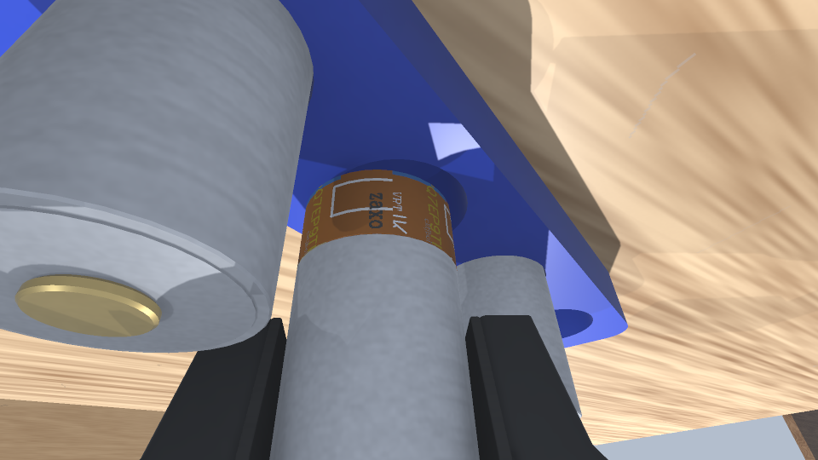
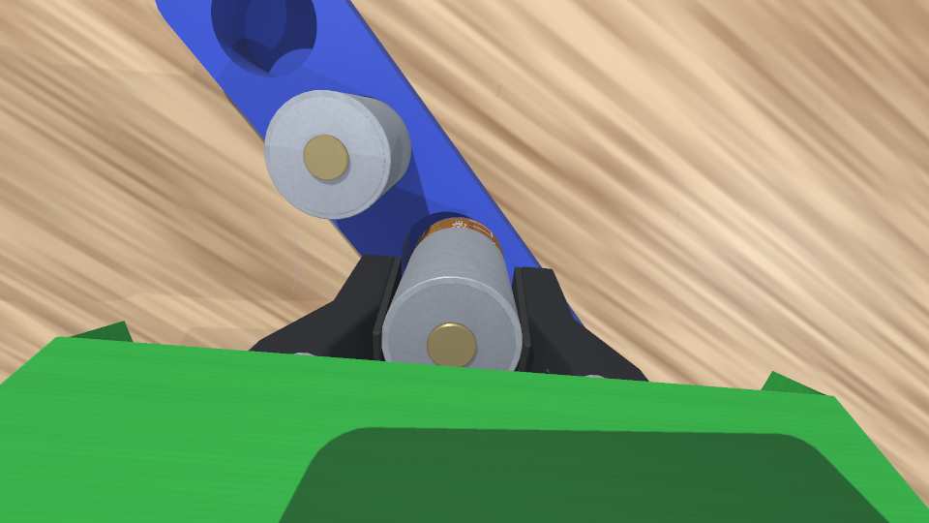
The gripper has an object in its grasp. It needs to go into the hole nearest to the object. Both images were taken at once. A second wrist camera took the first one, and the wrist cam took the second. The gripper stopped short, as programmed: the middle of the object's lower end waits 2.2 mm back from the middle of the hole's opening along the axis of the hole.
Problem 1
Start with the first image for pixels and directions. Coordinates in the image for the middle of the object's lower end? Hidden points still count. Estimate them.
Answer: [378, 217]
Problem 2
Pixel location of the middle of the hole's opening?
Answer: [396, 210]
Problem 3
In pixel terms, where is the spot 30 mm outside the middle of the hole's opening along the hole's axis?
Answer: [400, 374]
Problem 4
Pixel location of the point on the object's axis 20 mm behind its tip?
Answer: [377, 321]
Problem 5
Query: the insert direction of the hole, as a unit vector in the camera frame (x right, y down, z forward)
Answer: [-0.04, -0.82, 0.58]
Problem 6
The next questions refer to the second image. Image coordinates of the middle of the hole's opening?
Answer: [447, 256]
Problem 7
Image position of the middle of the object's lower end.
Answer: [458, 261]
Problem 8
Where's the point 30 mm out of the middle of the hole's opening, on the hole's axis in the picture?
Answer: [441, 294]
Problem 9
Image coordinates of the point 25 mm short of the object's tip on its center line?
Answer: [455, 293]
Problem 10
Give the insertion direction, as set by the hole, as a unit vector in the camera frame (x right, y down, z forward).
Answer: [0.01, -0.30, 0.95]
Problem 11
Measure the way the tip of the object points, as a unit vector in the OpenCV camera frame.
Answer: [0.01, -0.30, 0.95]
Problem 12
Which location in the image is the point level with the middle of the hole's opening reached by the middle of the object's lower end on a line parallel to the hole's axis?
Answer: [458, 259]
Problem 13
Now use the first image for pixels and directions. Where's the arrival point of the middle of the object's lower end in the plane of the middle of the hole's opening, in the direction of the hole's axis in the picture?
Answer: [378, 208]
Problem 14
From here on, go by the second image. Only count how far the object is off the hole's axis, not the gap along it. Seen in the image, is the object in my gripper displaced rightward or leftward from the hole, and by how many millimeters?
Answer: Rightward, 3 mm
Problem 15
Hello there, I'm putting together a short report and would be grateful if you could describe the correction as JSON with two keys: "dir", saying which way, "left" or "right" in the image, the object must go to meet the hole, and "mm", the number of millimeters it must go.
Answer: {"dir": "left", "mm": 3}
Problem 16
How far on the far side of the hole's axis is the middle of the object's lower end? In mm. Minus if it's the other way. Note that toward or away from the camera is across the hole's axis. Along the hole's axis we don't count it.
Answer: 0
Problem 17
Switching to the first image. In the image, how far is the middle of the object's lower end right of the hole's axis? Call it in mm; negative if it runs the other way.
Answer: -3
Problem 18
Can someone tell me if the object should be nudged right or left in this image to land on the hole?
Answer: It should be nudged right.
